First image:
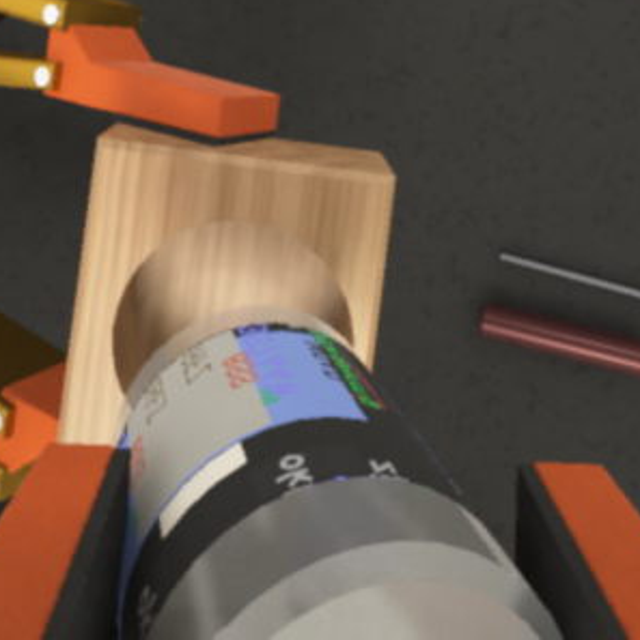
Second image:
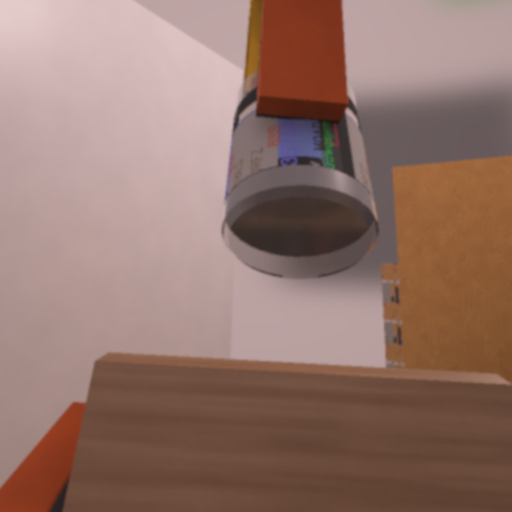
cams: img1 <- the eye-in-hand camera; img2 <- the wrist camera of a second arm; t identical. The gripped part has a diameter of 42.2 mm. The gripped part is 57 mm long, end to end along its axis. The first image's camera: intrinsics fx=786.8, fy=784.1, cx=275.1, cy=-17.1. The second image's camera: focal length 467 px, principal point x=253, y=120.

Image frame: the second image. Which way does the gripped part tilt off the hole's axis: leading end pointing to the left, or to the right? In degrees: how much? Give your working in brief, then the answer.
Leading end at x=299, y=242
30 mm back along its center line: x=296, y=159
If it were straight, that would be at x=298, y=145
The difference has a component of 2.5 px to the left
At about 3.26 px/mm, that's 2.5 / 3.26 = 0.8 mm
Its back end leans asin(0.8 / 30) = 2° that way, so its leading end points to the right
Final answer: Right, 2°

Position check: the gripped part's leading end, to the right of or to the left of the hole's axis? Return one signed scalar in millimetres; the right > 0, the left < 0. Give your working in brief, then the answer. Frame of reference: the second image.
Leading end at x=299, y=242, hole at x=302, y=380
Gap along the axis ≈ 32.7 mm
Pushed straight in, it lands at x=299, y=381
Its miss has a component of 2.4 px to the left
Scale that way ≈ 4.48 px/mm
Offset = 2.4 / 4.48 = 0.5 mm
Final answer: -0.5

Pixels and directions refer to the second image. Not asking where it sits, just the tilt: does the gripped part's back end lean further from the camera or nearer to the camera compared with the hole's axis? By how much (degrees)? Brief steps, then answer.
Leading end at x=299, y=242
30 mm back along its center line: x=296, y=159
If it were straight, that would be at x=298, y=145
The difference has a component of 12.0 px further from the camera
At about 1.61 px/mm, that's 12.0 / 1.61 = 7.5 mm
Its back end leans asin(7.5 / 30) = 14° that way, so its leading end points nearer to the camera
Final answer: Further, 14°

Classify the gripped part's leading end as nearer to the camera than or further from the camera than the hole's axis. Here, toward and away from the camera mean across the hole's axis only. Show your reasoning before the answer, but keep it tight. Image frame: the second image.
The second image: leading end at x=299, y=242, hole at x=302, y=380
The first image: leading end at x=246, y=434, hole at x=232, y=342
Let g be the gap along the axis, d the offset away from the second image's camera, and s the offset to the right in the second image
s ≈ -0.5 mm
In the second image it looks 32.2 mm out along the axis: 1.0 g - 0.08 d = 32.2
In the first image it looks 4.2 mm across the axis (right is positive): 1.0 d - 0.06 s = 4.2
Solving: g = 32.5 mm, d = 4.2 mm
Final answer: Further
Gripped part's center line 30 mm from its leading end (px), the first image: x=297, y=574
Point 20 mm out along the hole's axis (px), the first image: x=225, y=392
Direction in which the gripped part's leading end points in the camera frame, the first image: [-0.24, 0.00, 0.97]
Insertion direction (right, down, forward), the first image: [0.01, 0.03, 1.00]
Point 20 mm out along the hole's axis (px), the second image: x=301, y=287
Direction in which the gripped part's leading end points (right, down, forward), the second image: [-0.04, 0.67, -0.74]
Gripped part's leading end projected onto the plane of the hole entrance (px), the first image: x=254, y=344

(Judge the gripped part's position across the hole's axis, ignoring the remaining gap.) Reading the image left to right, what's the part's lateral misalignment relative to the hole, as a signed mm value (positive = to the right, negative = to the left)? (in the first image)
+4.2 mm

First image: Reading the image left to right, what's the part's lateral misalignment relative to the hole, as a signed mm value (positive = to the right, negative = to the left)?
+4.2 mm
